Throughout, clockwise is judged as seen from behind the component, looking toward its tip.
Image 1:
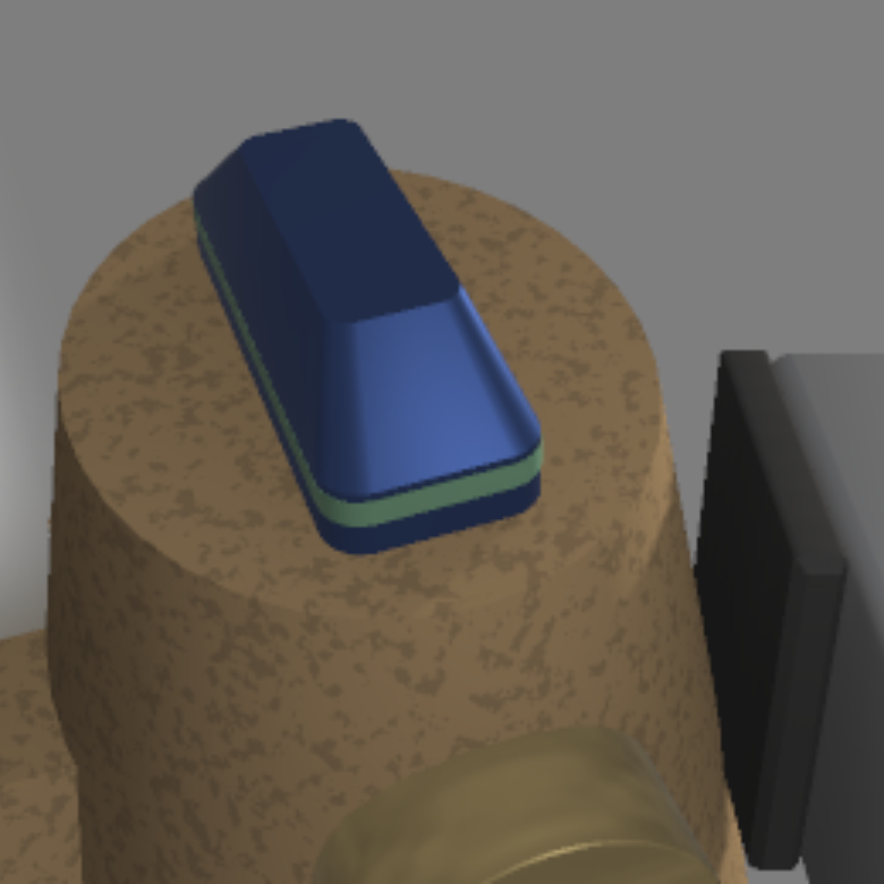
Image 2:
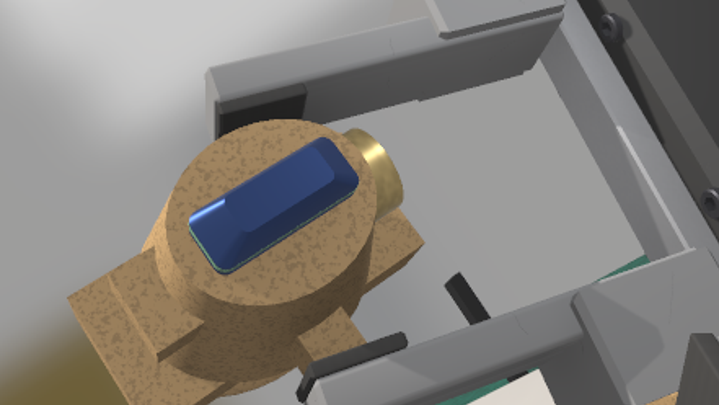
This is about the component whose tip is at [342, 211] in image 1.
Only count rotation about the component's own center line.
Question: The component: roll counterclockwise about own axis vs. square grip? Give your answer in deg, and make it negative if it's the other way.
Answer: -16.5
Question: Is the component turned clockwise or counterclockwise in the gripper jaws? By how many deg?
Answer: Clockwise, 16.5 degrees
